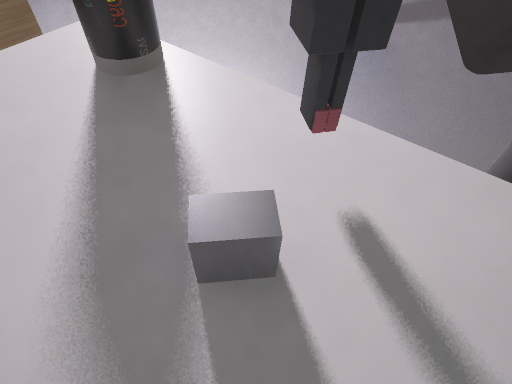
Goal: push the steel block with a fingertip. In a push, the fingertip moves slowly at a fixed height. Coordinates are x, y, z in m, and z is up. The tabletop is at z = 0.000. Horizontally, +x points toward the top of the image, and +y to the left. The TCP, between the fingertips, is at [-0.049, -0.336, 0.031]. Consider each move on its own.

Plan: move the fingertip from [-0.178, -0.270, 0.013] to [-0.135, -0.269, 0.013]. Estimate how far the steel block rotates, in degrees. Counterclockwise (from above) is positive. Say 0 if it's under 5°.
-41

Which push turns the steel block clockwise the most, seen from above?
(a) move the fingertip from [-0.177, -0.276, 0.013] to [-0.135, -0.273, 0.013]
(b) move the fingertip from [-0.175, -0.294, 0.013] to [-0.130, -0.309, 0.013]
(a)

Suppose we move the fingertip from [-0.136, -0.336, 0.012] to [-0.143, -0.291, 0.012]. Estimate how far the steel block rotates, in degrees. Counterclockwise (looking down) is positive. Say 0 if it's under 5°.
-18

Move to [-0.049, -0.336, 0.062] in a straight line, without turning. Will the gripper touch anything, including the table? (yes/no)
no

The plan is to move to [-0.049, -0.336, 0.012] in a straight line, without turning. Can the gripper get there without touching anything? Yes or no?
Yes

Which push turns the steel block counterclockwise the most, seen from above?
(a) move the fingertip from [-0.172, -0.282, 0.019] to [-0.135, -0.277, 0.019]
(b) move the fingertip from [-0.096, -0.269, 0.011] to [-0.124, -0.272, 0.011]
(b)

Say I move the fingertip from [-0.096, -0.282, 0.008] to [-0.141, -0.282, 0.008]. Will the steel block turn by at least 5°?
Yes.

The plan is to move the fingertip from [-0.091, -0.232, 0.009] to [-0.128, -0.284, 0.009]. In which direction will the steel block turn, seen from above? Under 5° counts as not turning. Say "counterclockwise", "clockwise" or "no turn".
counterclockwise

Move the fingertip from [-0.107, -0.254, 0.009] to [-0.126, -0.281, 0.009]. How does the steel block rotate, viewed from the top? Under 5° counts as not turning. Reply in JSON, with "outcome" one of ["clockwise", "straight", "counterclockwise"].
{"outcome": "counterclockwise"}

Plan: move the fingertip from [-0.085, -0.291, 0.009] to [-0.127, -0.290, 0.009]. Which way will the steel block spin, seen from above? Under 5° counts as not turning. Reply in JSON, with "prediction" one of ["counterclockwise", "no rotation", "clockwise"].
{"prediction": "clockwise"}
